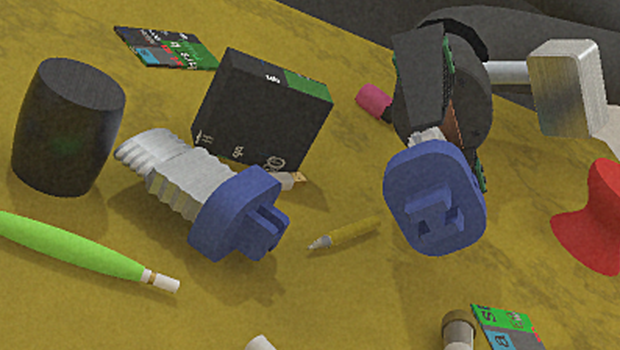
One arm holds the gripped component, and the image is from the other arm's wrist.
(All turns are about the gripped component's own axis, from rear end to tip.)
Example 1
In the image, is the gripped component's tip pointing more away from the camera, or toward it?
toward
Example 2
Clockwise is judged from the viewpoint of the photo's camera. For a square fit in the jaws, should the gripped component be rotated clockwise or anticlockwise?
clockwise
